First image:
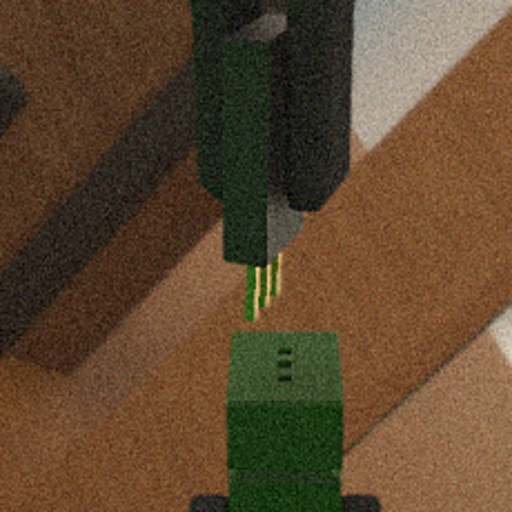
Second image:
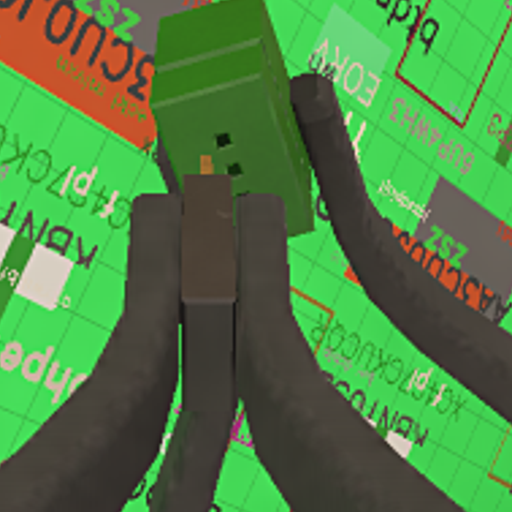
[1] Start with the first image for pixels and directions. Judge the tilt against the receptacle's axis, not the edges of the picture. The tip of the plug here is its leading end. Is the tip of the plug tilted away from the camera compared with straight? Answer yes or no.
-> yes
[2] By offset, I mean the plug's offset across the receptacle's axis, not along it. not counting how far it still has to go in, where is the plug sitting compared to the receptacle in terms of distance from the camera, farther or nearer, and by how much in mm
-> farther, 1.6 mm
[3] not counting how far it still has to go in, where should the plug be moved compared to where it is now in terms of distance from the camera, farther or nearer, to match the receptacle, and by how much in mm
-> nearer, 1.6 mm
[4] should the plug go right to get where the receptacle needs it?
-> yes
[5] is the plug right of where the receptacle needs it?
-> no
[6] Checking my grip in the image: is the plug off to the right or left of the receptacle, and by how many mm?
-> Left, 2.2 mm
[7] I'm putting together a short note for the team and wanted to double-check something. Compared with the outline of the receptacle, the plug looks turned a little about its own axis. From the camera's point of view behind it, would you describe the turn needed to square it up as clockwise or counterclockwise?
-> Counterclockwise
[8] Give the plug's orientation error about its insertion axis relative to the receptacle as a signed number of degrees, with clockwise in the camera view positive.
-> 18°
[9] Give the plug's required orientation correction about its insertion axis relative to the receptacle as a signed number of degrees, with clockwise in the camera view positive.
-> -18°
